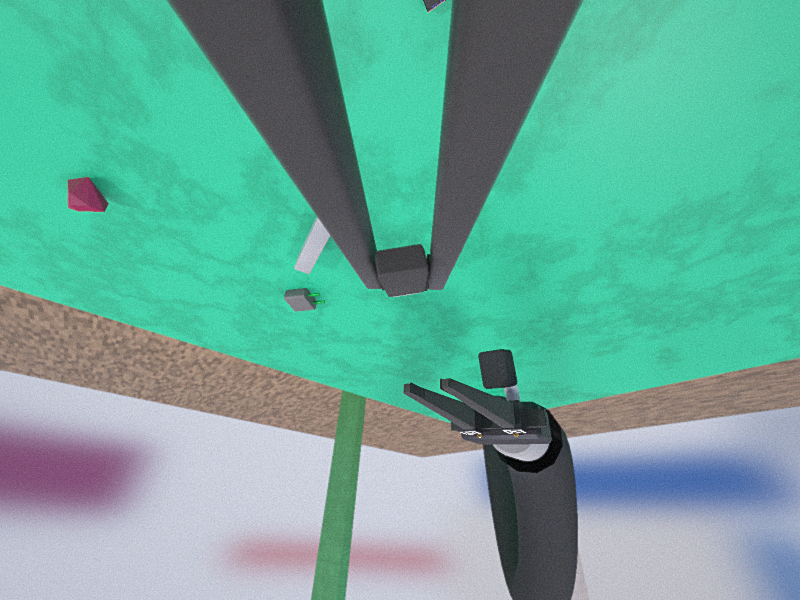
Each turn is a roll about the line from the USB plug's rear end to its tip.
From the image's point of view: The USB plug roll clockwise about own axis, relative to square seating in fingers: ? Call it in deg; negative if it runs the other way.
-10

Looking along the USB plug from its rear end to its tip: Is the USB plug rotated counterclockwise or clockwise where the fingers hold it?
counterclockwise

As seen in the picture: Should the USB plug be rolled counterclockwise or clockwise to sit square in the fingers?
clockwise

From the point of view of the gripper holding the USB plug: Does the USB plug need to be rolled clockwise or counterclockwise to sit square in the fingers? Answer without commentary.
clockwise
